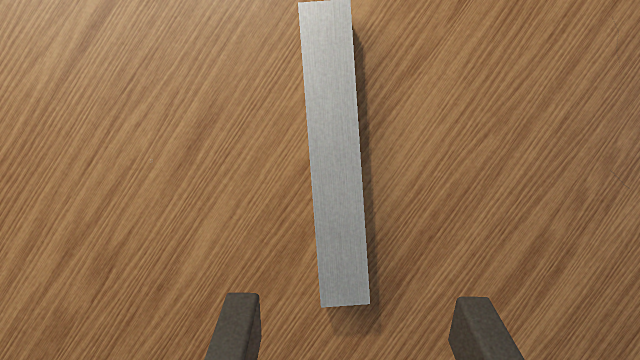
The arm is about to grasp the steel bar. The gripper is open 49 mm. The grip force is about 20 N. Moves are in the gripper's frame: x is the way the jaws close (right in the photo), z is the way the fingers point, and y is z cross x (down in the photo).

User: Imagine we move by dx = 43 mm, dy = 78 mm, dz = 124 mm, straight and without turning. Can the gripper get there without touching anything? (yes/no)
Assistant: no
